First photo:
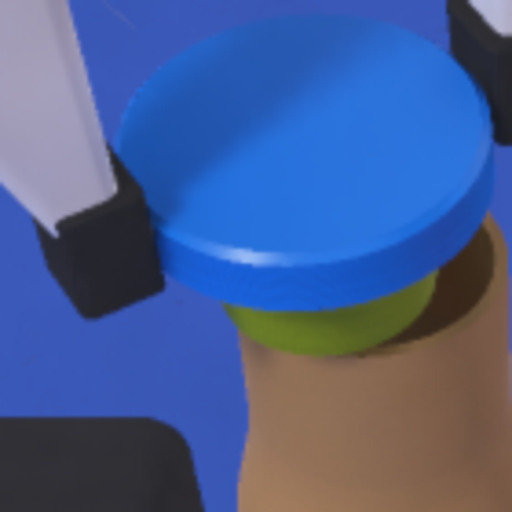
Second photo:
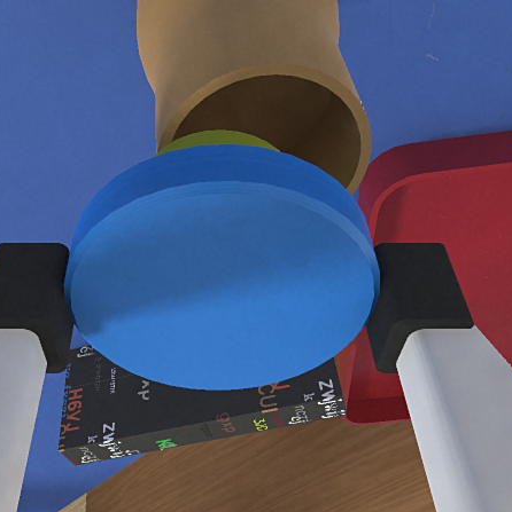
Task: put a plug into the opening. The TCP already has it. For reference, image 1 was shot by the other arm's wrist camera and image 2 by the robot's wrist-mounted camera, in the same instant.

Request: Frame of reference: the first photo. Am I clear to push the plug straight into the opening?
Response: No. Tilt the plug's tail end 3° to the right, pivoting on its leading end. Move the plug 5.4 mm to the right and 6.9 mm further from the camera. Then slide it straight in.
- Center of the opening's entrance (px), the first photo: (369, 260)
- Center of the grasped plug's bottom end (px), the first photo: (327, 278)
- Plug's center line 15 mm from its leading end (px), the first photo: (312, 186)
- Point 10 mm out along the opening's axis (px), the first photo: (364, 199)
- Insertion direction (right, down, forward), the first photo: [-0.05, 0.62, 0.79]
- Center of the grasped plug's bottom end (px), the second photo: (217, 200)
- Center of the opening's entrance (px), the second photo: (263, 165)
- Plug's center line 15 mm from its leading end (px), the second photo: (219, 265)
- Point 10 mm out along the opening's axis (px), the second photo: (271, 205)
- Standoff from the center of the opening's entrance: 3.7 mm
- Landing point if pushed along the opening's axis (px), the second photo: (215, 186)
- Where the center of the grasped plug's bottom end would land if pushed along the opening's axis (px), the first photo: (330, 299)

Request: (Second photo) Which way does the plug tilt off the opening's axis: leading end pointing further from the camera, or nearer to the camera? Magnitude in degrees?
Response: 1° further
